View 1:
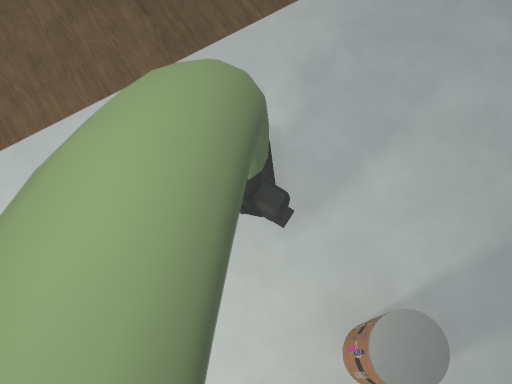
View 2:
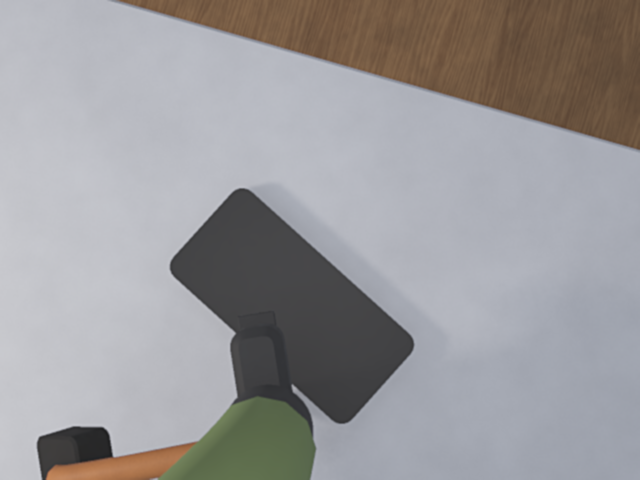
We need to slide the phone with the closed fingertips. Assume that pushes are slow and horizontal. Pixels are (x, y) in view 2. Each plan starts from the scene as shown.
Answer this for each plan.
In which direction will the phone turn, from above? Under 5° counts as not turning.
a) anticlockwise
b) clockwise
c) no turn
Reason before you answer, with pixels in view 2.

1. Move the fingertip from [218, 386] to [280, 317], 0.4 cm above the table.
Center of mass: [291, 305]
The line of the push goes through the center of mass.
That leaves almost no lever to turn it.
Answer: c

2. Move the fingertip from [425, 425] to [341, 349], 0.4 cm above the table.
Center of mass: [291, 305]
The line of the push goes through the center of mass.
That leaves almost no lever to turn it.
Answer: c

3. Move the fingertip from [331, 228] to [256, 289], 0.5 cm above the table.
Center of mass: [291, 305]
Looking along the push, its line passes 2.2 cm right of the center of mass.
Pushing on the right turns it counterclockwise.
Answer: a
